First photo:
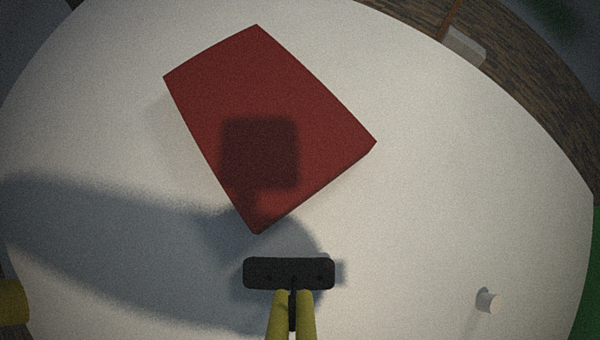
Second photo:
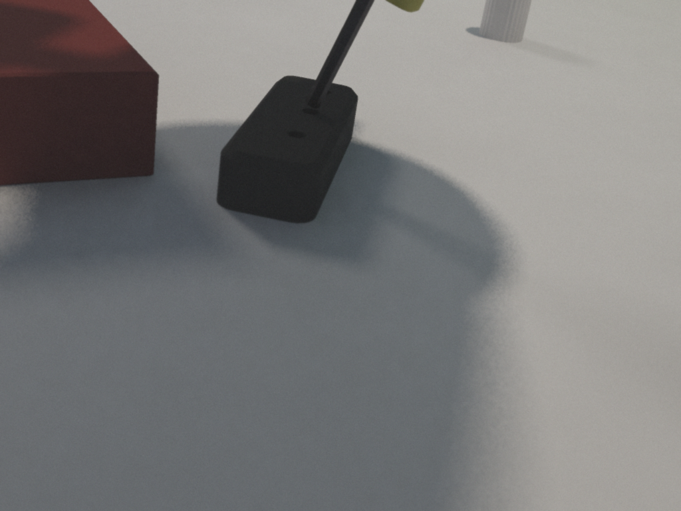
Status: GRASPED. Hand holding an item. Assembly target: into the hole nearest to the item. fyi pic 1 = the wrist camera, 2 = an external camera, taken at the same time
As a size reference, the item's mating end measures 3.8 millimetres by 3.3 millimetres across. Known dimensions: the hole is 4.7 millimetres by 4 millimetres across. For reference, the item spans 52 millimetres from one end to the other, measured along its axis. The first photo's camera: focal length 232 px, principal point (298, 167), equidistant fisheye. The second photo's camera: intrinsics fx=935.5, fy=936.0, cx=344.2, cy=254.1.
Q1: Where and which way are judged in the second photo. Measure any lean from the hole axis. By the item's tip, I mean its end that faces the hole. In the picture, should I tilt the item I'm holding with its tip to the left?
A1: No

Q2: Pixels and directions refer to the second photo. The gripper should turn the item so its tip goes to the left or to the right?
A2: So the tip goes to the right.

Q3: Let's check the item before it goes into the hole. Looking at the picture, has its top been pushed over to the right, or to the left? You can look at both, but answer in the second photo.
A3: Right

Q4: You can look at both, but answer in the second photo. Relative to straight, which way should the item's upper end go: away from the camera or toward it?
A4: Its upper end should go away from the camera.
